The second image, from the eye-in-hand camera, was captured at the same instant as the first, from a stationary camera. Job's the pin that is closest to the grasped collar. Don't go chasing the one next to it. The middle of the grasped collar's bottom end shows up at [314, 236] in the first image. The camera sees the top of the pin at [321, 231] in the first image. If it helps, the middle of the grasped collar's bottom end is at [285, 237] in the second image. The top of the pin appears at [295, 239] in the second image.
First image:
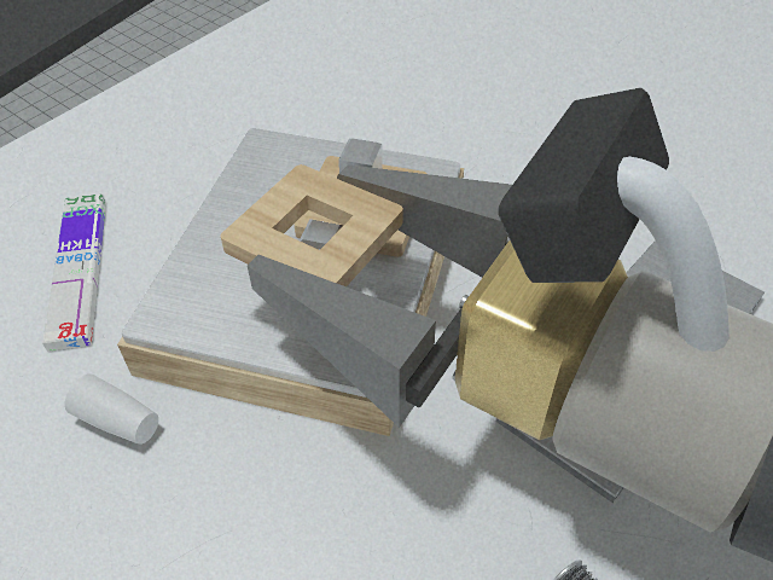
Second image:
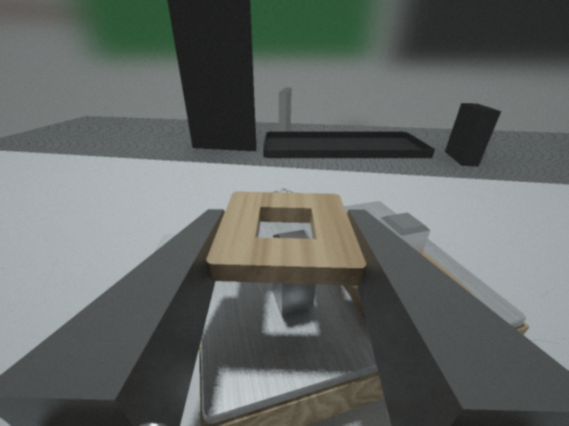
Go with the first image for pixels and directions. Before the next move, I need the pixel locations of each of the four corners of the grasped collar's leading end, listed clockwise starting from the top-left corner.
[221, 251], [301, 177], [405, 222], [330, 305]

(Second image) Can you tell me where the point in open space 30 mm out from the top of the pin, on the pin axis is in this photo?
[297, 173]

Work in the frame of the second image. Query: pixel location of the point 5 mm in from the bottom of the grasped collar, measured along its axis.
[285, 227]

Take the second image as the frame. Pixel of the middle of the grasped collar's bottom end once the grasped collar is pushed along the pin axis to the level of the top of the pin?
[285, 238]

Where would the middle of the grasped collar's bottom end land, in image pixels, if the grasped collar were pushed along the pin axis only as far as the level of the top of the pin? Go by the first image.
[314, 237]

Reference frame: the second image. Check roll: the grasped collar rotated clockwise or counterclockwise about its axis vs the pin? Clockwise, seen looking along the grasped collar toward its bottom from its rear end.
clockwise

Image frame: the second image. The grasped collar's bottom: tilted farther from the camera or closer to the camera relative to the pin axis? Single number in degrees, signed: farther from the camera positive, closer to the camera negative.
0

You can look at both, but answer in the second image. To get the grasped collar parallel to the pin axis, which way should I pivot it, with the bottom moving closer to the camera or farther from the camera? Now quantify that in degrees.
0°

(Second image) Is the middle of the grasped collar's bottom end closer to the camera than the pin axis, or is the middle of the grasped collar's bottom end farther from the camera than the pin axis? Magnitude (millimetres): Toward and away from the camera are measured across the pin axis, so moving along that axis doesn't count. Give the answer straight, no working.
farther, 0.2 mm

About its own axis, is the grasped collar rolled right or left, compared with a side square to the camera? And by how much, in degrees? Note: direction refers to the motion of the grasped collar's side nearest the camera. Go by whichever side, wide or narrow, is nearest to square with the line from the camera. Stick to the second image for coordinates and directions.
right, 1°

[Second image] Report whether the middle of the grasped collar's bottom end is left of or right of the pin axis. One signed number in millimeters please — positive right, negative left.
-4.1

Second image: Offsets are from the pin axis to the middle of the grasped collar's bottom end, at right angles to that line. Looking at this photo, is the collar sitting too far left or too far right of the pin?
It's sitting too far left.

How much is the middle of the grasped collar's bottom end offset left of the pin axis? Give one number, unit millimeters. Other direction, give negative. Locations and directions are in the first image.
2.9

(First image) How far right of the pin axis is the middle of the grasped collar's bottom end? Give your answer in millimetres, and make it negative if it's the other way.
-2.9
